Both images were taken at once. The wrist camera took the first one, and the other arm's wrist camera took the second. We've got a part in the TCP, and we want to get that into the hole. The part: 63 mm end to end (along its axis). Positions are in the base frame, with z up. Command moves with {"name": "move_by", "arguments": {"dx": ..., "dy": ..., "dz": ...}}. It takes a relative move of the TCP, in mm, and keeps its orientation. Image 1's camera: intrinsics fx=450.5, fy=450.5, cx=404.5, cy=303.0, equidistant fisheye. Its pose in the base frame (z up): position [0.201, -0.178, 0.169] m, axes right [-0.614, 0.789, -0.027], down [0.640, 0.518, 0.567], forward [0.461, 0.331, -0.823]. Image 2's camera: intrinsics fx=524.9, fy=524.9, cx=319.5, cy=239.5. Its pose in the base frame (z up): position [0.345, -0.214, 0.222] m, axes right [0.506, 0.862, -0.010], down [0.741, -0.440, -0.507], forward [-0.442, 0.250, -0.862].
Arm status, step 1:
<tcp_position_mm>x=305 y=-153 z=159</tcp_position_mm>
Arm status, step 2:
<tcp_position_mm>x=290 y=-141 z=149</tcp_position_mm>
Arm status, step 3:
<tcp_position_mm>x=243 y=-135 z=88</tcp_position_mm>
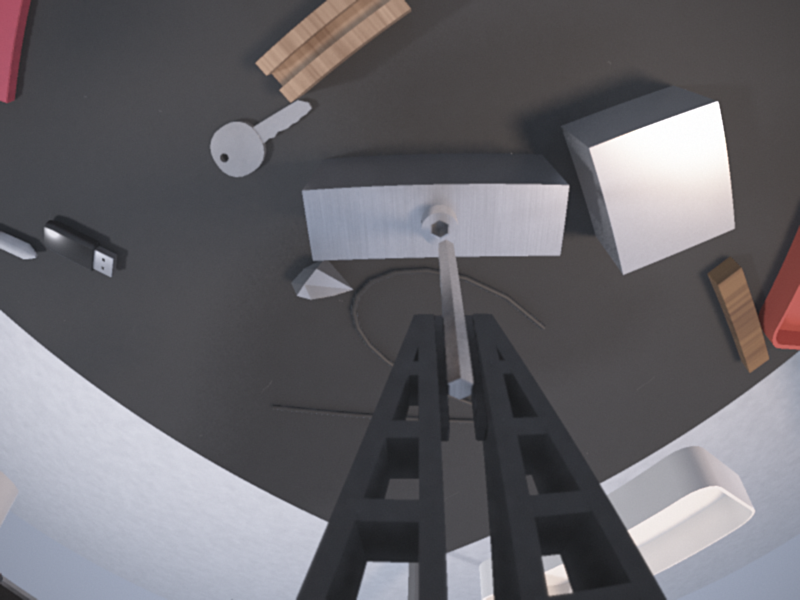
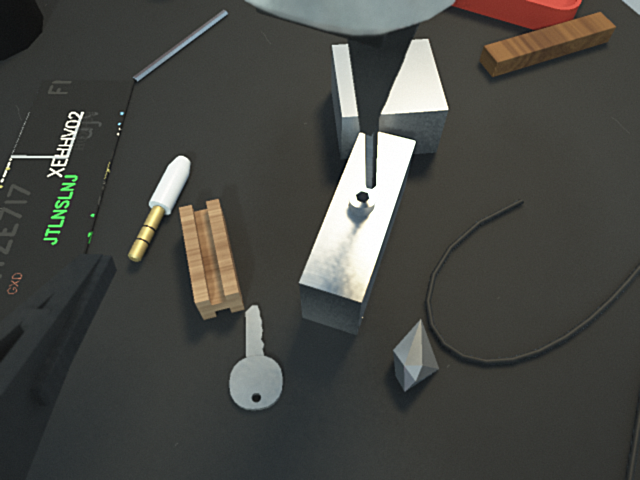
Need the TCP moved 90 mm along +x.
{"name": "move_by", "arguments": {"dx": 90, "dy": 0, "dz": 0}}
